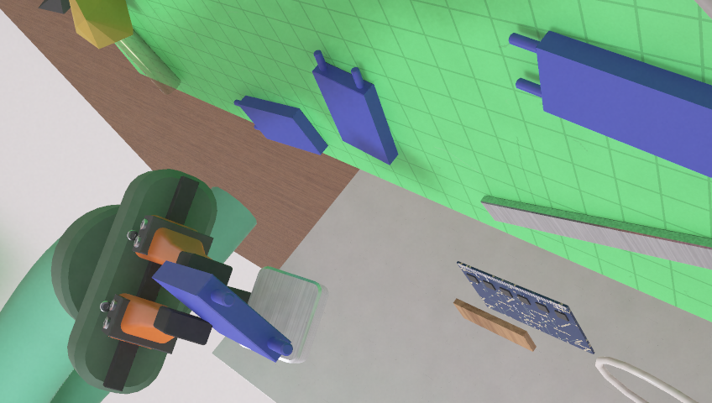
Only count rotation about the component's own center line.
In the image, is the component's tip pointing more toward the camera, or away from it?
Toward
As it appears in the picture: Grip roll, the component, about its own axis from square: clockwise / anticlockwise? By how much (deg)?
21 degrees clockwise
